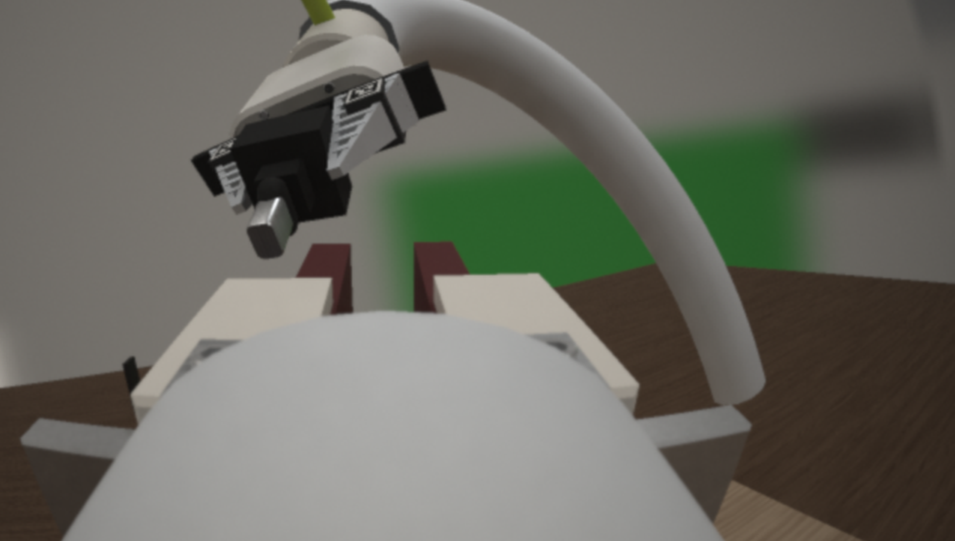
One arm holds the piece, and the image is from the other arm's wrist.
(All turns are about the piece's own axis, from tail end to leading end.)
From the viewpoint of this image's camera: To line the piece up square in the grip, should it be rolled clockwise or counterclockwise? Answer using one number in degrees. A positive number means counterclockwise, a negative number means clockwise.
10.3
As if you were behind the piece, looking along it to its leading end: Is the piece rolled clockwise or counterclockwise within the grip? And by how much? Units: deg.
counterclockwise, 10.3°
